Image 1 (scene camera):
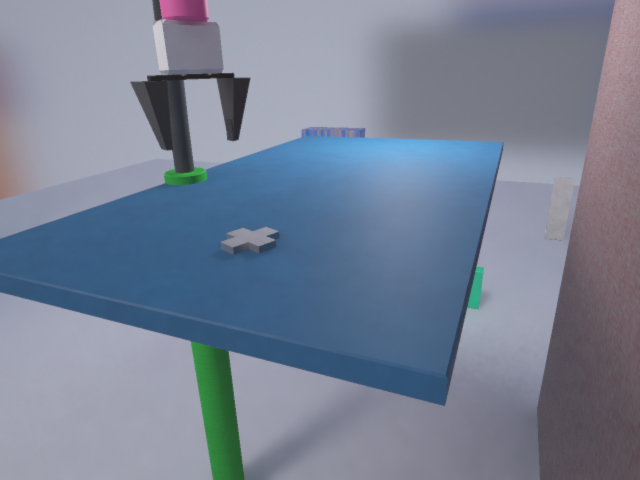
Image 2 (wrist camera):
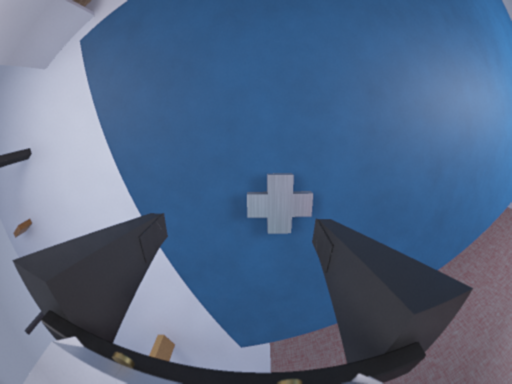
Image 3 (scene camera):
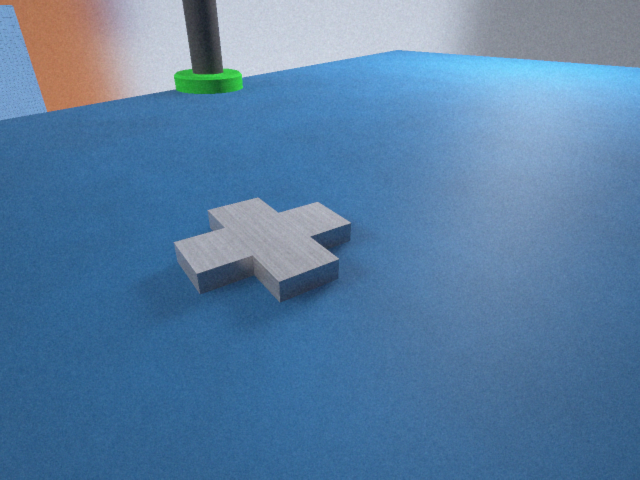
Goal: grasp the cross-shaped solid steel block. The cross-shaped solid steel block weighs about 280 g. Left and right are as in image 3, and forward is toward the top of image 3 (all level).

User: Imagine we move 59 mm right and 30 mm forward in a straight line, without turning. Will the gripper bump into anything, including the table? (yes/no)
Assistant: no
